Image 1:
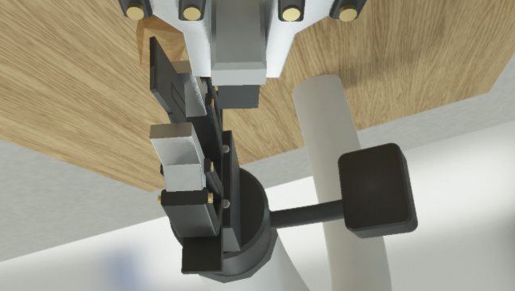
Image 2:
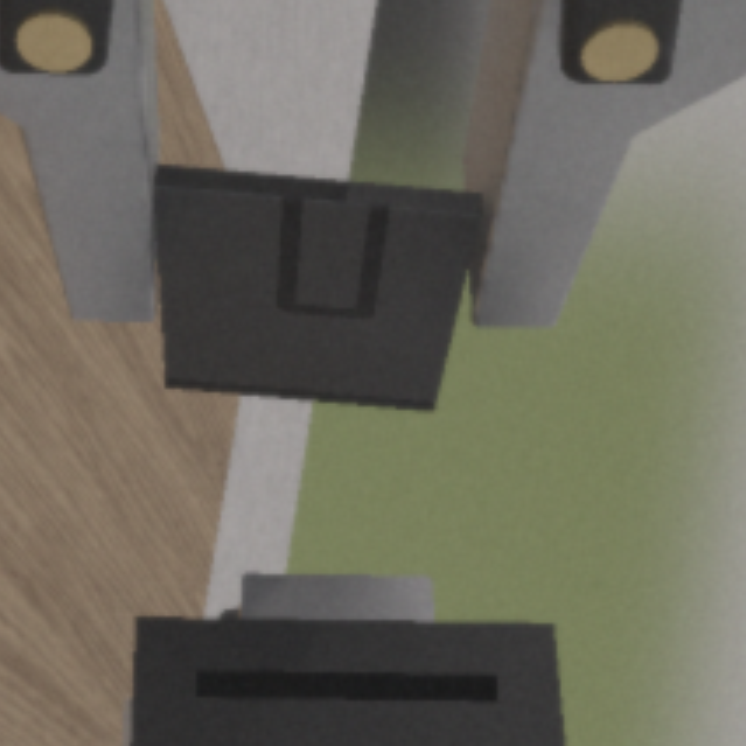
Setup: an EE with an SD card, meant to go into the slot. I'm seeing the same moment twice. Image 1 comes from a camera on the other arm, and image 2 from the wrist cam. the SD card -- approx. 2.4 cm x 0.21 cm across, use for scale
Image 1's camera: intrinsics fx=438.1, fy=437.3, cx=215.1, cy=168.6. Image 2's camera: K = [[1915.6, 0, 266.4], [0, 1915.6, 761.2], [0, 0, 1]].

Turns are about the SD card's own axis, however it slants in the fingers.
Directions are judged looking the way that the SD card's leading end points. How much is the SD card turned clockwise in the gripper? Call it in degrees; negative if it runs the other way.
5
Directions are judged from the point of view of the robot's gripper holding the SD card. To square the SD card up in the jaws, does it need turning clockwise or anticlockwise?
Anticlockwise
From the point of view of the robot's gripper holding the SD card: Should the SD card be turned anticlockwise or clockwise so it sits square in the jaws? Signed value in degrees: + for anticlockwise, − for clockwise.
5
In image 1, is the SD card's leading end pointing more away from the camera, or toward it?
Toward
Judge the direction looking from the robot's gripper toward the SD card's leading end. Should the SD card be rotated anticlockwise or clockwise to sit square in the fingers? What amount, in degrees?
5 deg anticlockwise
